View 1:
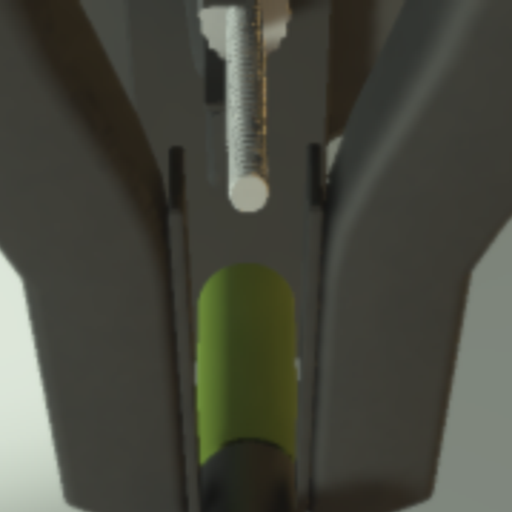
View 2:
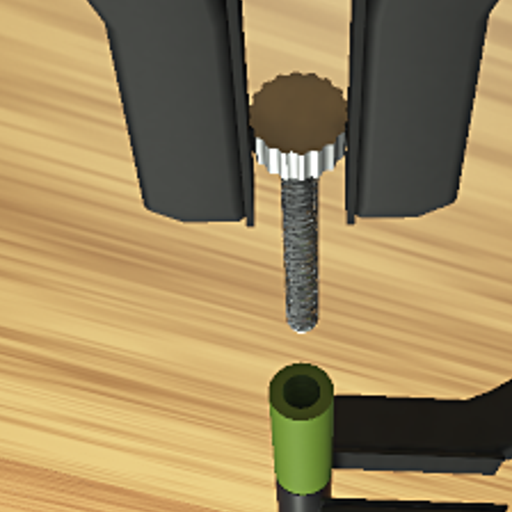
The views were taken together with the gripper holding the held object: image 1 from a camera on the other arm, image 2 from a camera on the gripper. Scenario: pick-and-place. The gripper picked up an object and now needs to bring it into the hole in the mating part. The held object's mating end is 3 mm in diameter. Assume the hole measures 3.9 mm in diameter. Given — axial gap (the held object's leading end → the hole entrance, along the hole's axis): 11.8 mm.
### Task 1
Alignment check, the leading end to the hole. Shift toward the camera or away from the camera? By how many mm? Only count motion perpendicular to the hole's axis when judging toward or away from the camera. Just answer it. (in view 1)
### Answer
0.3 mm away
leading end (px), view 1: [249, 194]
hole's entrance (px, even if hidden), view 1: [246, 307]
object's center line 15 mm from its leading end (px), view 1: [245, 69]
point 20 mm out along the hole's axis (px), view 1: [245, 128]
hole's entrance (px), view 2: [301, 391]
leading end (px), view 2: [302, 319]
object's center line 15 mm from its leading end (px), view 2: [300, 205]
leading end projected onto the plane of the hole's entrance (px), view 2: [304, 389]
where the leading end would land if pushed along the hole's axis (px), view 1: [250, 303]
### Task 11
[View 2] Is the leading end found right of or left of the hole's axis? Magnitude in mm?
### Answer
0.3 mm right
